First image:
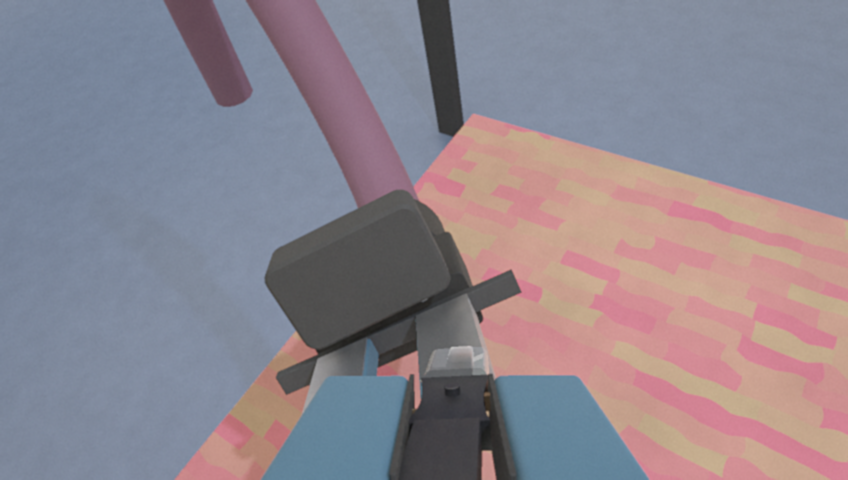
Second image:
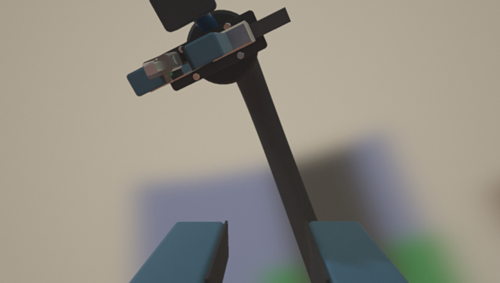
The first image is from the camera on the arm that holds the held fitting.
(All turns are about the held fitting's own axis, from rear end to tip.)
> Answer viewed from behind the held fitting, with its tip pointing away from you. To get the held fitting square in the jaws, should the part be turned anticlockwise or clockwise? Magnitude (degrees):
clockwise, 4 degrees
